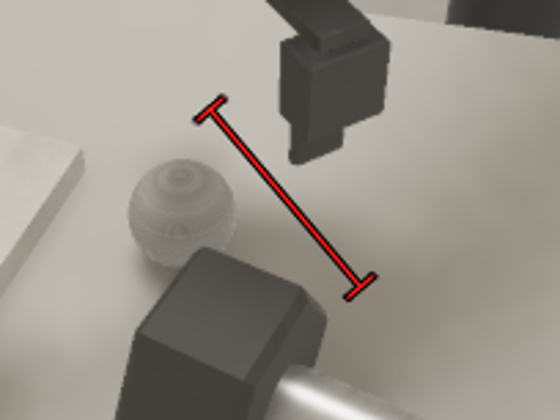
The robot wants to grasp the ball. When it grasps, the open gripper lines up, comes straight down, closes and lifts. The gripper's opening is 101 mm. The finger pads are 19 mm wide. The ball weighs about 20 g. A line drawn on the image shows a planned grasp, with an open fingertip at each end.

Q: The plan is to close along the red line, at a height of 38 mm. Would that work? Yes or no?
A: No
